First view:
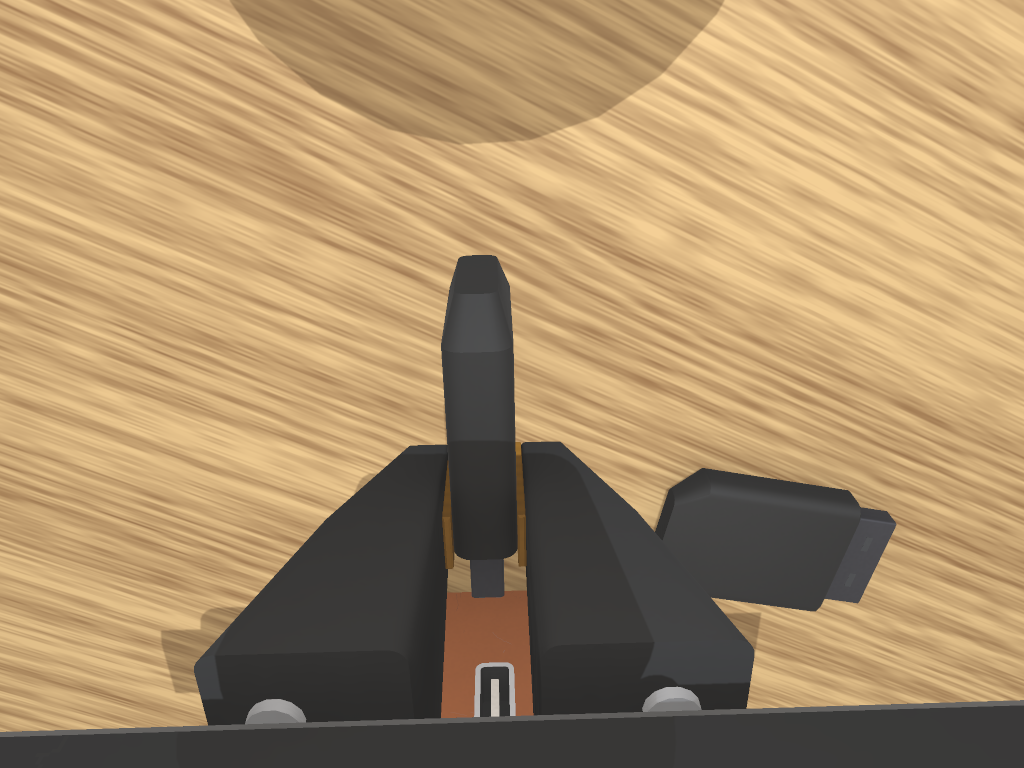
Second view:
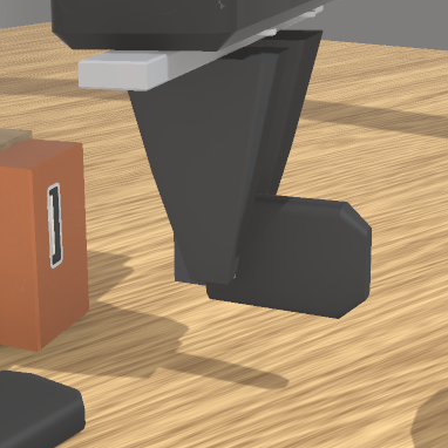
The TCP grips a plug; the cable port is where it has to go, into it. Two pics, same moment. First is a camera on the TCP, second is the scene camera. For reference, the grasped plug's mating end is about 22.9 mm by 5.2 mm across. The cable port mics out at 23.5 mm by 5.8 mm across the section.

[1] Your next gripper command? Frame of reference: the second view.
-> It's lined up and straight, so guide it straight in.
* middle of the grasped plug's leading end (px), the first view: (488, 553)
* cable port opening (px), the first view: (494, 712)
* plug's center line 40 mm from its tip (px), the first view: (479, 336)
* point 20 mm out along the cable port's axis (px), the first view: (491, 633)
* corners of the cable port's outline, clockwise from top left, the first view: (480, 667), (508, 666), (511, 764), (479, 765)
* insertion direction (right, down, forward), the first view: [0.02, 0.90, 0.43]
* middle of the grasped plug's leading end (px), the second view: (177, 240)
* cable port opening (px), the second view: (55, 225)
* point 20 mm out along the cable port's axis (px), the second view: (116, 233)
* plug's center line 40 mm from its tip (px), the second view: (327, 258)
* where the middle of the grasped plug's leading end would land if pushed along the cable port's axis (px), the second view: (54, 224)
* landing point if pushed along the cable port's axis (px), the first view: (495, 713)
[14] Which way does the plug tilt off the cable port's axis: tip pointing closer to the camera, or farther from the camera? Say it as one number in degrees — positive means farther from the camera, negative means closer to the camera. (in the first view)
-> 0.0
